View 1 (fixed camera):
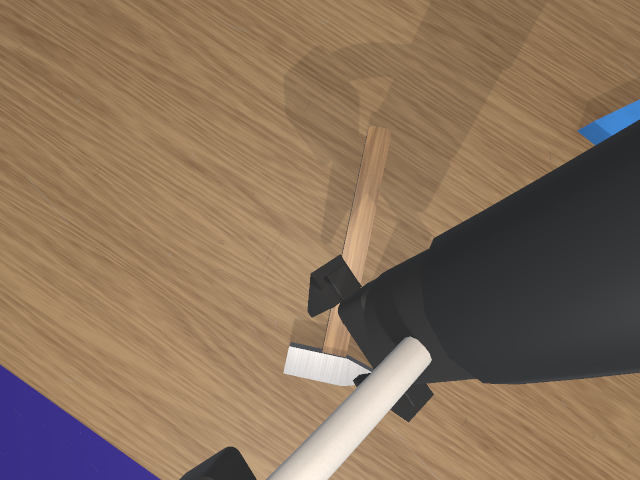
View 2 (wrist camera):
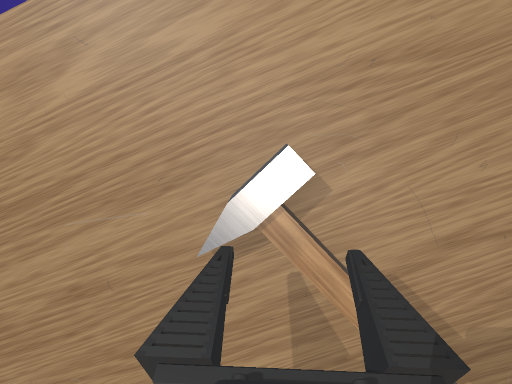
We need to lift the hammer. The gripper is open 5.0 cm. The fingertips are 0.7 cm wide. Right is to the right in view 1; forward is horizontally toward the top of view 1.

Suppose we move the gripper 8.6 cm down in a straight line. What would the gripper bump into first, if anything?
The hammer
